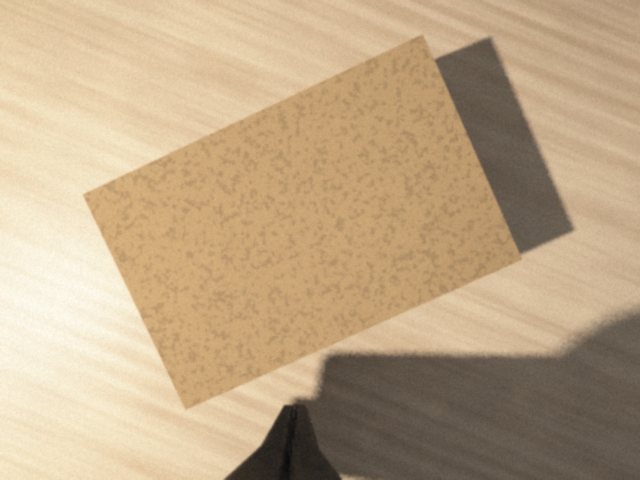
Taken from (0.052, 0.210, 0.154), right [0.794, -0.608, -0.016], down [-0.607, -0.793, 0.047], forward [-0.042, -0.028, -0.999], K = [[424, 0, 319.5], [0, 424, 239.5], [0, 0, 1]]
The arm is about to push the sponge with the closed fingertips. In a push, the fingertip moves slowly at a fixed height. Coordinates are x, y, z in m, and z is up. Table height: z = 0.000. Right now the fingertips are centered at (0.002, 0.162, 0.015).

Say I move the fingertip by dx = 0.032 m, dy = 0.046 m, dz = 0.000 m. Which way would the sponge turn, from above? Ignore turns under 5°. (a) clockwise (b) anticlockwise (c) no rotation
a
